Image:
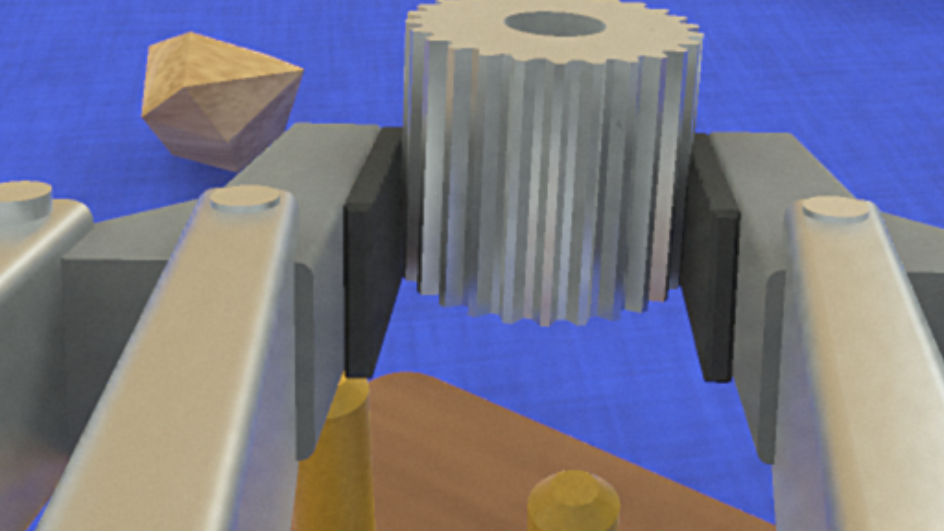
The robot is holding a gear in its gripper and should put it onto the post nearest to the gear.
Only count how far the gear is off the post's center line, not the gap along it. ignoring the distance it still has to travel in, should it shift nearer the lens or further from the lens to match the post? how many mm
nearer the lens, 7.9 mm

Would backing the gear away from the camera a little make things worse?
Yes

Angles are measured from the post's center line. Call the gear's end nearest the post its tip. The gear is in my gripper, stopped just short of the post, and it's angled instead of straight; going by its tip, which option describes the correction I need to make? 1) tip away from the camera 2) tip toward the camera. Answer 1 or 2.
1

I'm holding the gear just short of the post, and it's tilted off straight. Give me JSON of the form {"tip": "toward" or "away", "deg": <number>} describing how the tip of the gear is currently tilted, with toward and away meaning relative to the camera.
{"tip": "toward", "deg": 11}

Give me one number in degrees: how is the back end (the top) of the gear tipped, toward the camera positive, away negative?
-11°

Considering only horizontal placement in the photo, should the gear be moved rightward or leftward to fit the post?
It should be moved rightward.
